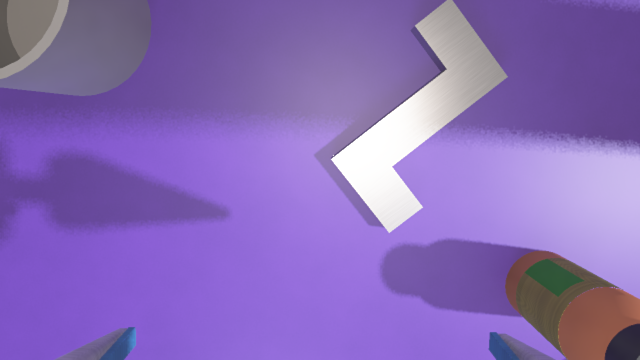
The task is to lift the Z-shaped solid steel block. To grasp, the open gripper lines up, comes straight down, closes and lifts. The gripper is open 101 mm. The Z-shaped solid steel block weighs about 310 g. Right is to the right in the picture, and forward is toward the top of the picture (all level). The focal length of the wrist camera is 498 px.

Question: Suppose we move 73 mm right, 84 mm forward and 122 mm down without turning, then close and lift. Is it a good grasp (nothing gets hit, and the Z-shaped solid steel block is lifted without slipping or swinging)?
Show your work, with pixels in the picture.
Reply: Open fingertips: (358, 75) and (555, 79)
Their height above the table: 7 mm
Way in: clear.
The fingers overlap it by 6 mm from their tips.
Width at the pads: 36 mm
Once gripped, the pads press on it about 20° from head-on.
Weight: about 310 g
Center of mass: (416, 118), 33 mm horizontally from the middle of where it's gripped
The pads can hold that.
Answer: Yes

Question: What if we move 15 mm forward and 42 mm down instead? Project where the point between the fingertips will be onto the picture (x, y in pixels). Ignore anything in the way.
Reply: (313, 248)

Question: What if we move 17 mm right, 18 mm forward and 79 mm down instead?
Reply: (353, 220)

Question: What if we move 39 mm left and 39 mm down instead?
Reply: (207, 291)

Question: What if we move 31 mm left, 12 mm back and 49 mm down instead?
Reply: (234, 314)

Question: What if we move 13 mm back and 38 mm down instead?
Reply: (313, 327)

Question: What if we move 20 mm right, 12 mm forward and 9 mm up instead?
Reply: (386, 308)

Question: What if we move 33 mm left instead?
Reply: (197, 338)
